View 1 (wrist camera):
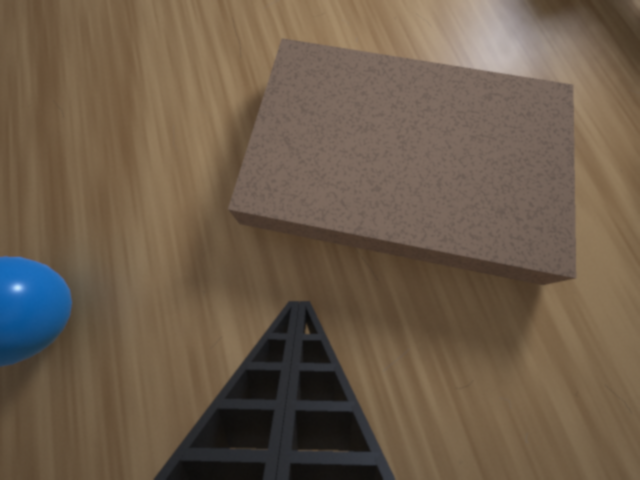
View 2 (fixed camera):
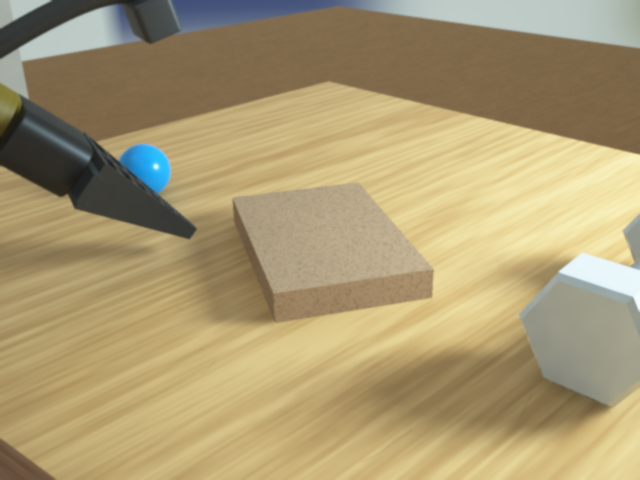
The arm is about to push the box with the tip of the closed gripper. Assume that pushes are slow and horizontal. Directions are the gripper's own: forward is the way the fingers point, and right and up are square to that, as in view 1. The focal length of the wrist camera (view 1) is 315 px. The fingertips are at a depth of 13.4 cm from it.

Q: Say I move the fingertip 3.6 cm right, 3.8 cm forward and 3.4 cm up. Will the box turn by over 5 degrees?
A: No.

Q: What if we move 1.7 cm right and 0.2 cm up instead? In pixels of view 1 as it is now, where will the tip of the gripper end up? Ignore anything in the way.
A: [338, 306]
